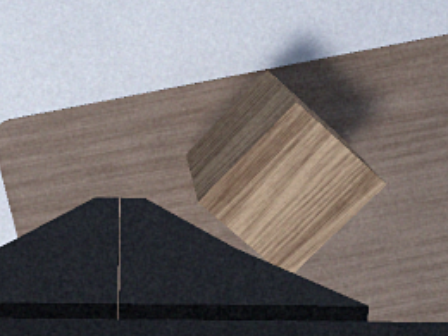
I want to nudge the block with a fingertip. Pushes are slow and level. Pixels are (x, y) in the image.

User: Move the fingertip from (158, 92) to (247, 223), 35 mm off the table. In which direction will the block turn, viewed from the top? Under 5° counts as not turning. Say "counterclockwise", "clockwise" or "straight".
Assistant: counterclockwise
